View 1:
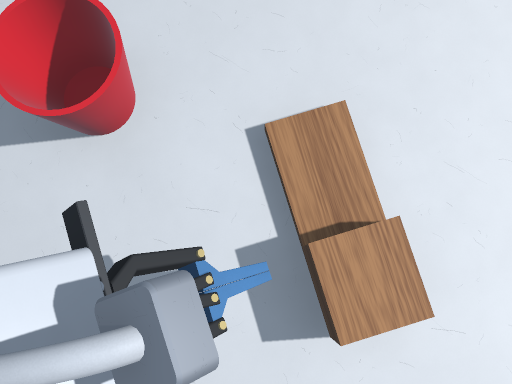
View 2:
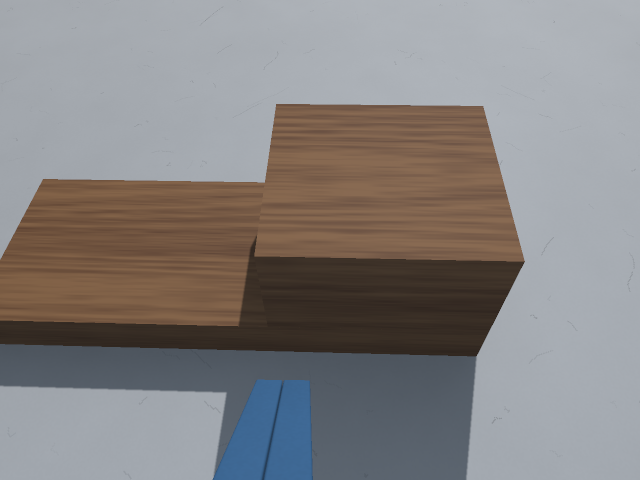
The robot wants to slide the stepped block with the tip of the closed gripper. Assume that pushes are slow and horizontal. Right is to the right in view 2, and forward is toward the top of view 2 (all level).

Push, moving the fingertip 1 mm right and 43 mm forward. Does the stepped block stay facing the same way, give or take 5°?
Yes
